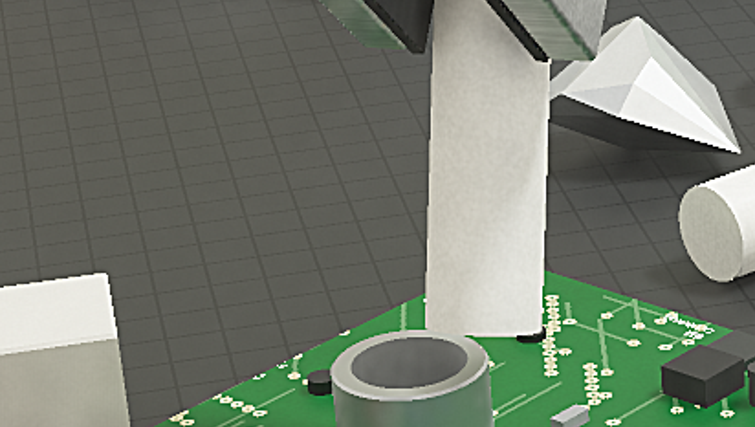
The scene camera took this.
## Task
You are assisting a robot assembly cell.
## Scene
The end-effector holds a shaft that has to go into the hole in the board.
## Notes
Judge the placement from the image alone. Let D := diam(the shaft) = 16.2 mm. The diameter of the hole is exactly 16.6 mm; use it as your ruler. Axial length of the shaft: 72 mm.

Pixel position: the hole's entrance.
(409, 362)
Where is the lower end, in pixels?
(483, 328)
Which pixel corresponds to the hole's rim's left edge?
(350, 367)
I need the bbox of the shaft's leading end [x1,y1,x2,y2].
[425, 320, 541, 336]
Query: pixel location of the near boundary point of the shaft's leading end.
(486, 336)
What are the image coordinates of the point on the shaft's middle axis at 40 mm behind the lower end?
(491, 38)
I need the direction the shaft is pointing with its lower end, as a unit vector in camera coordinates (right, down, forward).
[-0.03, 0.99, 0.13]
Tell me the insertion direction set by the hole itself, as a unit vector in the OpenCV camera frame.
[0.07, 0.90, 0.43]
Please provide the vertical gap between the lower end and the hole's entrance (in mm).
6.0 mm
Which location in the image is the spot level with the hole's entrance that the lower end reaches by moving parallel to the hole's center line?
(486, 367)
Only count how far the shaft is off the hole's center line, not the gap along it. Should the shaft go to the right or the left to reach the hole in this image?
The left
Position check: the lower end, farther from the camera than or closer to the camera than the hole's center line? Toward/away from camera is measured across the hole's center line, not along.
closer
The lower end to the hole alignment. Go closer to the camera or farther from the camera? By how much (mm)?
farther, 3.7 mm
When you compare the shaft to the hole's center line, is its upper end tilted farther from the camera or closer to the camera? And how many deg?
farther, 17 degrees
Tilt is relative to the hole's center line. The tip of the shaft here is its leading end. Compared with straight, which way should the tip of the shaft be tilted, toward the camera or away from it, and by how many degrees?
Away from the camera, 17°
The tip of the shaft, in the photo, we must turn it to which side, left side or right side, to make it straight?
right
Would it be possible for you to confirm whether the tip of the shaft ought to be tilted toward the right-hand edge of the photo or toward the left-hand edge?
It ought to be tilted toward the right-hand edge.
